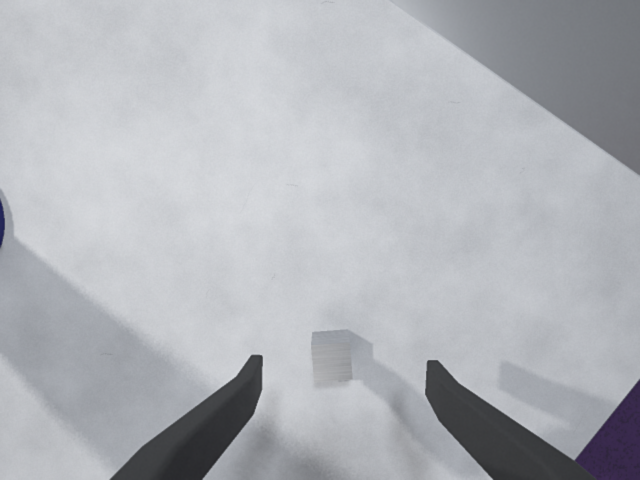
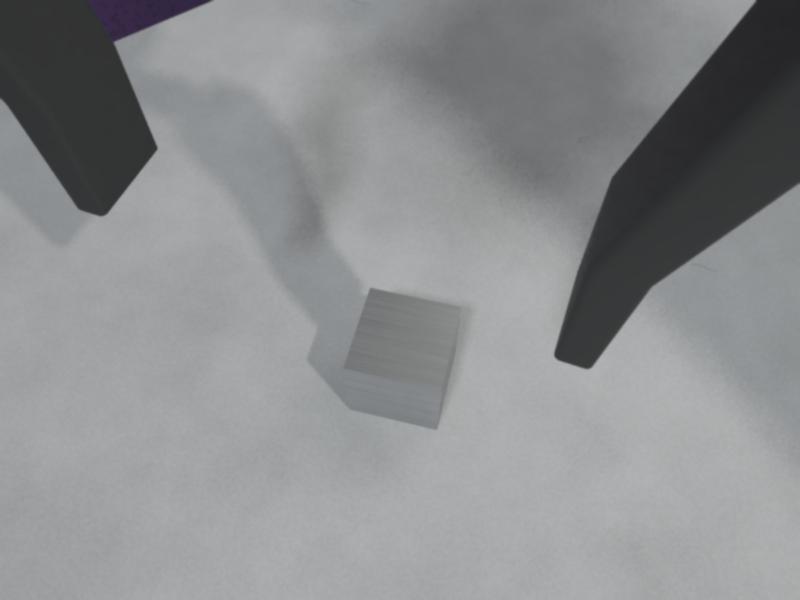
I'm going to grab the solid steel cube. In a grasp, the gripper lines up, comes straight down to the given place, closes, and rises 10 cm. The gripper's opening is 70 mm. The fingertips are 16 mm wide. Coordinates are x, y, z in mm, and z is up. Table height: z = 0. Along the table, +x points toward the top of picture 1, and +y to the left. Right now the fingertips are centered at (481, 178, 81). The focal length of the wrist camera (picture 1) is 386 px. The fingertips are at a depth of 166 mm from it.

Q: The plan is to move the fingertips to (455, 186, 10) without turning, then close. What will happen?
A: It's held firmly, and lifts cleanly.

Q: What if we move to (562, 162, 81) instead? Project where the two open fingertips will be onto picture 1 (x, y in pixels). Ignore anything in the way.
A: (297, 182) and (470, 187)

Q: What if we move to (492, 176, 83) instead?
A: (265, 349) and (431, 354)

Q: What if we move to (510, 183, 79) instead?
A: (250, 305) and (414, 310)

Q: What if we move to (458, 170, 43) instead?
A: (289, 381) and (420, 385)
